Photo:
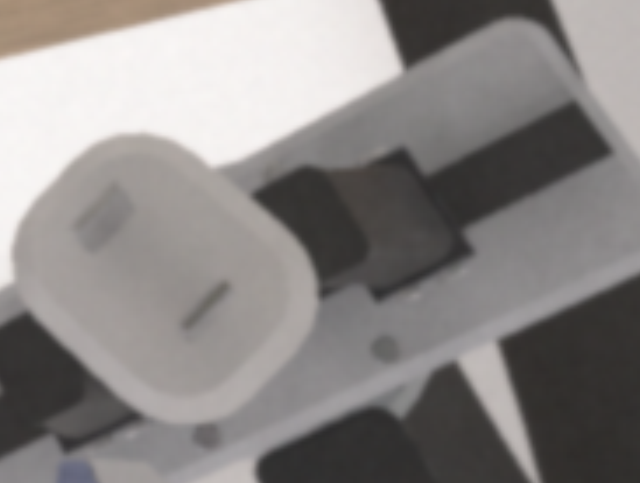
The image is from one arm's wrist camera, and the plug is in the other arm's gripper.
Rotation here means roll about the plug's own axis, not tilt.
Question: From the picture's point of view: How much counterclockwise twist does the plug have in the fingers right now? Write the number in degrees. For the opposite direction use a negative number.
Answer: +19

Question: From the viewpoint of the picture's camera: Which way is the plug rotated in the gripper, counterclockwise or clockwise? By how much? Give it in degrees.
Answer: 19° counterclockwise
